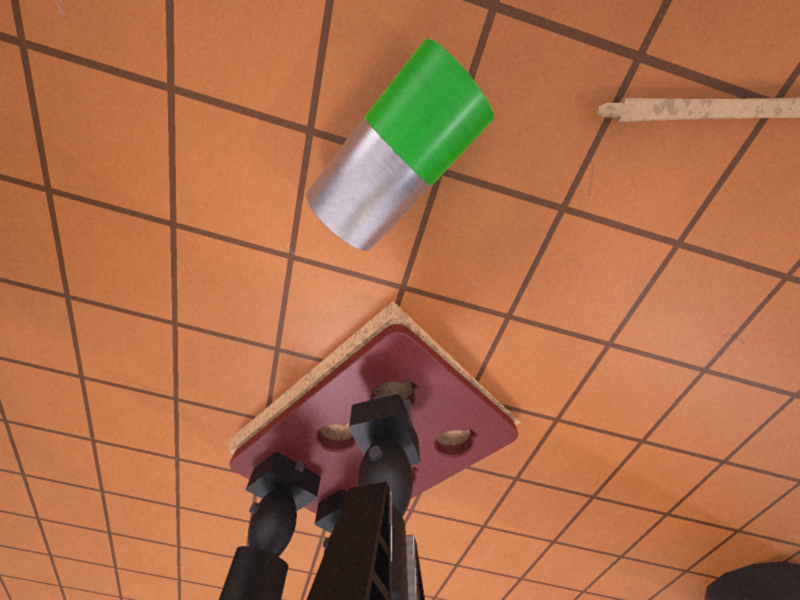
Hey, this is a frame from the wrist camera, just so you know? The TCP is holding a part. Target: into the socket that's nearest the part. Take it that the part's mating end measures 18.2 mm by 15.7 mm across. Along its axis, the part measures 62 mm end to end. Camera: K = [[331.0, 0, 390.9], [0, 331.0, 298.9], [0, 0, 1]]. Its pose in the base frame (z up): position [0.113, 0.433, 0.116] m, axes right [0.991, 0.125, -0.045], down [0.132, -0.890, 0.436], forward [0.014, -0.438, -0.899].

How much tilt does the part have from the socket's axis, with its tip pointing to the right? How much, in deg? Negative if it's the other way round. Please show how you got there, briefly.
Tip at (386, 408)
20 mm back along its center line: (385, 451)
If it were straight, that would be at (385, 451)
The difference has a component of 0.0 px to the left
At about 2.84 px/mm, that's 0.0 / 2.84 = 0.0 mm
Its rear end leans asin(0.0 / 20) = 0° that way
Answer: 0

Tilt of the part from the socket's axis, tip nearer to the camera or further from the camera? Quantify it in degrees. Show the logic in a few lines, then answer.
If it were straight, the part would be seen about 47° from end-on
It's seen about 47° from end-on
Its rear end leans 47 - 47 = 0°
Answer: 0°

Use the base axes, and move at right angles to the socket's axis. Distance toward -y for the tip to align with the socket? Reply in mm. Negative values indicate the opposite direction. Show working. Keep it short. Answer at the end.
Move to the right ≈ 2.7 mm, along [0.99, 0.12, -0.05]
Move further from the camera ≈ -2.9 mm, along [0.12, -0.99, -0.05]
y: 2.7 × 0.12 + -2.9 × -0.99 = 3.2 mm
Answer: -3.2

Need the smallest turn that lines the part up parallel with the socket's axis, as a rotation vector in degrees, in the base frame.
[0, 0, 0]

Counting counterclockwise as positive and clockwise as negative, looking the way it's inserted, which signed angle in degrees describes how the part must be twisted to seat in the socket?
27°

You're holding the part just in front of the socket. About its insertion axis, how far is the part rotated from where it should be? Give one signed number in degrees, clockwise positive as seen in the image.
+27°

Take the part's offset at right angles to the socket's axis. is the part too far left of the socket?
yes

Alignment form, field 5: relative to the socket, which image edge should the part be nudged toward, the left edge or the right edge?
Right edge

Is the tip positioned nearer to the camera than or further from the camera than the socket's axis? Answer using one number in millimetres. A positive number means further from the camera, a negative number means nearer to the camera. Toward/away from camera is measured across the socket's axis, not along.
2.9

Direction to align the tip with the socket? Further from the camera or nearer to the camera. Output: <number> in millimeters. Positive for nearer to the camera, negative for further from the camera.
2.9

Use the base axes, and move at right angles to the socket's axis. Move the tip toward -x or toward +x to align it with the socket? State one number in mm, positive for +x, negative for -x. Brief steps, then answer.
Move to the right ≈ 2.7 mm, along [0.99, 0.12, -0.05]
Move further from the camera ≈ -2.9 mm, along [0.12, -0.99, -0.05]
x: 2.7 × 0.99 + -2.9 × 0.12 = 2.3 mm
Answer: 2.3

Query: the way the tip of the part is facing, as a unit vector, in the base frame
[-0.06, 0.05, -1.00]

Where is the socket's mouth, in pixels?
(393, 398)

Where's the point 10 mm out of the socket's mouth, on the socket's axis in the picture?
(393, 418)

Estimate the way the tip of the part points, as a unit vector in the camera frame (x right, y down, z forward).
[-0.01, -0.48, 0.88]

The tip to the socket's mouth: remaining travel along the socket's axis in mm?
2.3 mm

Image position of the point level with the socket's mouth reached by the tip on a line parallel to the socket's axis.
(386, 403)

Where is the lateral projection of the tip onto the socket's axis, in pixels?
(393, 402)
